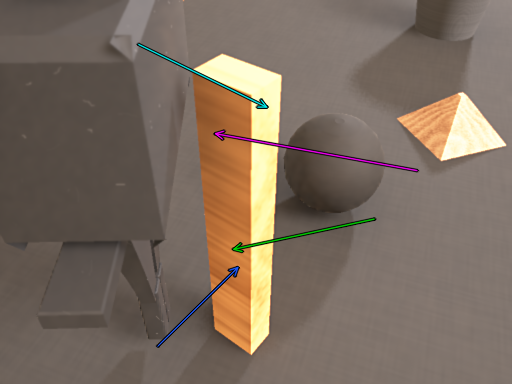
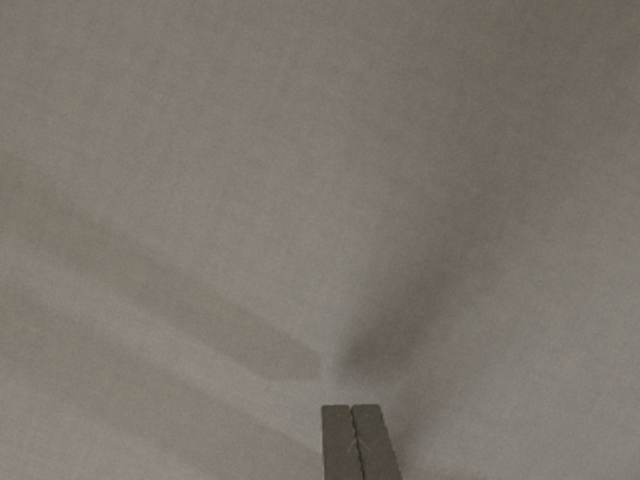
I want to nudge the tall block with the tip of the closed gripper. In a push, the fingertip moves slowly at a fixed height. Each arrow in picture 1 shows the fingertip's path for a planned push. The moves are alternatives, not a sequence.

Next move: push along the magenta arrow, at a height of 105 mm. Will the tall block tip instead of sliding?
Yes

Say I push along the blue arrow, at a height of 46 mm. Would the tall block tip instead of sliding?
Yes
